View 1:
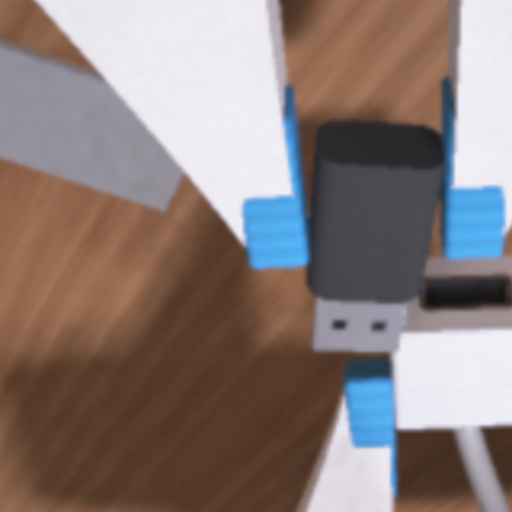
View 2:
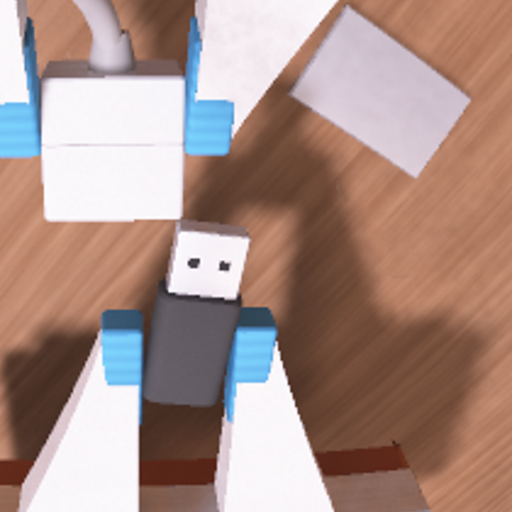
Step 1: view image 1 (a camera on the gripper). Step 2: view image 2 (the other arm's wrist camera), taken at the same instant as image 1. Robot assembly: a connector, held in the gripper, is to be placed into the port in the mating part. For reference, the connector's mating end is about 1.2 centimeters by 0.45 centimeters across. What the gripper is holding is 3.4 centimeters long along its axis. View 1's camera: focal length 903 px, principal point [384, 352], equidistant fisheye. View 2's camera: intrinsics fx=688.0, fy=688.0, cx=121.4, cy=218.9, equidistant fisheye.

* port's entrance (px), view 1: [467, 292]
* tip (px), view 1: [355, 339]
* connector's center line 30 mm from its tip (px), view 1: [377, 172]
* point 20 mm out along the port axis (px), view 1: [473, 189]
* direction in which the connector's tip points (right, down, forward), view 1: [-0.11, 0.63, 0.77]
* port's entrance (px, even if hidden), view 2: [113, 203]
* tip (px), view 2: [214, 228]
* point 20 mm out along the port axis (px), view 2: [114, 301]
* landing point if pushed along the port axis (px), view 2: [214, 222]
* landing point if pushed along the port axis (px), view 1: [355, 344]

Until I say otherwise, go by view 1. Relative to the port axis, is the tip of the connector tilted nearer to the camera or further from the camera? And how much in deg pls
nearer, 1°

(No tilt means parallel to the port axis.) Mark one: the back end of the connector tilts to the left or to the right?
right

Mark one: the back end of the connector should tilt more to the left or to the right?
left

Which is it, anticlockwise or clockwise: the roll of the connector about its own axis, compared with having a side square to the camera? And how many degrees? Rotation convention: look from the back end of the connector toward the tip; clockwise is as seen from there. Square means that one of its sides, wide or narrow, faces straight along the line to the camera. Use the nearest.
anticlockwise, 7°

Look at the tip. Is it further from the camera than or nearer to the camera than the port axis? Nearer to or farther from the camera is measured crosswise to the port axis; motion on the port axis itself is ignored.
nearer

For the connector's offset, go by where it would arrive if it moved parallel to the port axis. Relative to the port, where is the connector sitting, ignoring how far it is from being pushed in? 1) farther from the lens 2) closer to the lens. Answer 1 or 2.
2

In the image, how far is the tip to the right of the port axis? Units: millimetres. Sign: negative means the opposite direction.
-16

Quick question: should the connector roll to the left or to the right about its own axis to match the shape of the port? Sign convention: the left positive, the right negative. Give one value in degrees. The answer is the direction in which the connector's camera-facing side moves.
0
